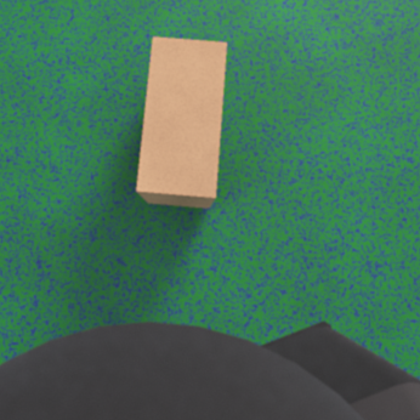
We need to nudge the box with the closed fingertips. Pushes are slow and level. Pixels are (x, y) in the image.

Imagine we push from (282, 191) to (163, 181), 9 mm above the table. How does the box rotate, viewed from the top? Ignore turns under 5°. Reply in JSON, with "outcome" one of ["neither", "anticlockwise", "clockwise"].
{"outcome": "clockwise"}
